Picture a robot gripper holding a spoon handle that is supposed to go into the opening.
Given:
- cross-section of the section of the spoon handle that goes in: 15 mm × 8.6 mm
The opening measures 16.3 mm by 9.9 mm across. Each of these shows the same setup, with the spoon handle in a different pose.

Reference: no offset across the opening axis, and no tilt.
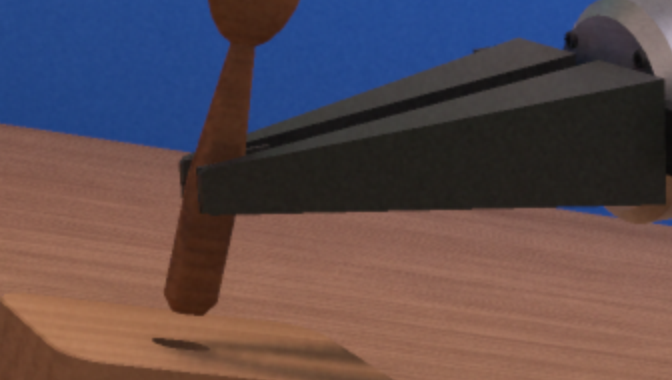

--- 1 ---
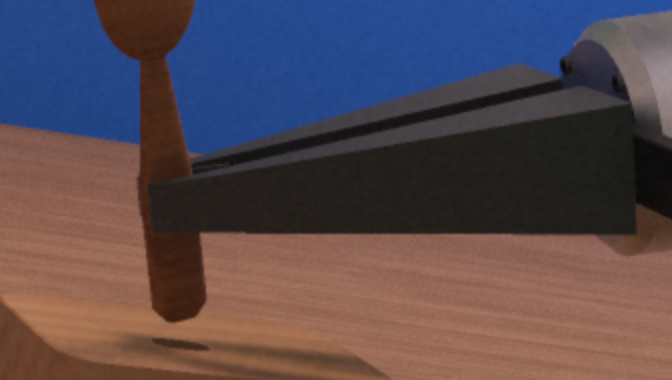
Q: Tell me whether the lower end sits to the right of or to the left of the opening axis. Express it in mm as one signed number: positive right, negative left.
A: -1
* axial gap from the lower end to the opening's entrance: 7 mm

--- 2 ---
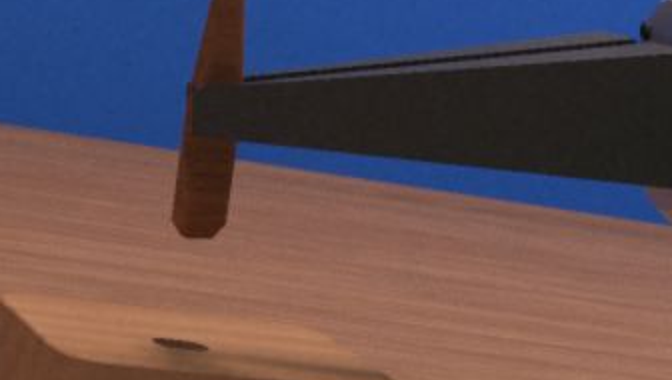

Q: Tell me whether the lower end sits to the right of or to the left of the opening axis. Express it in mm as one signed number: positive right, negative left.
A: -2
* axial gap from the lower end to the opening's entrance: 30 mm
